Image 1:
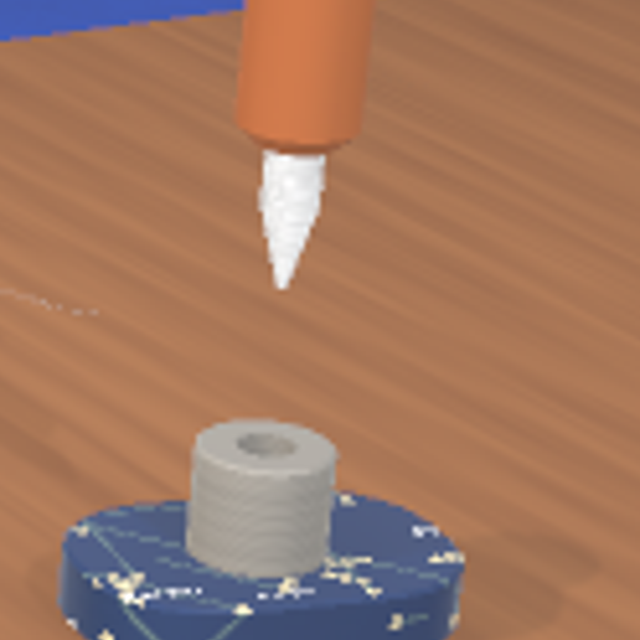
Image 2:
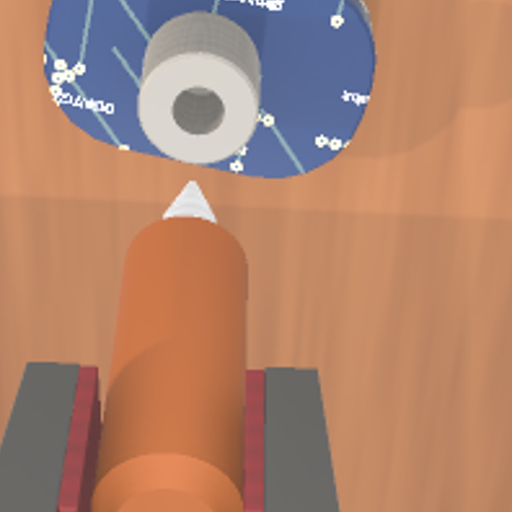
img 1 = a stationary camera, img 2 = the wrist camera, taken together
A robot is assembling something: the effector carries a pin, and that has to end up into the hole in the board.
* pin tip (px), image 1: (281, 287)
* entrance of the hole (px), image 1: (266, 445)
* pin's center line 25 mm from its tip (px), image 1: (305, 47)
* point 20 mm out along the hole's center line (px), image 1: (284, 260)
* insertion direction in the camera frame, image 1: [-0.02, 0.92, 0.40]
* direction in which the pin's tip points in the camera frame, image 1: [-0.02, 0.91, 0.40]
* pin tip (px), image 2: (192, 183)
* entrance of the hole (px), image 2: (198, 111)
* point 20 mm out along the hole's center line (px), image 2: (191, 197)
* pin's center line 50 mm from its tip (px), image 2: (169, 485)
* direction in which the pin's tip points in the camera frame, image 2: [0.01, -0.66, 0.76]
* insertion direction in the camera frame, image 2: [0.01, -0.65, 0.76]
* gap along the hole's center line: 17.1 mm
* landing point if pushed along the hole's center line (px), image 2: (198, 111)
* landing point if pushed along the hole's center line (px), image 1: (265, 445)
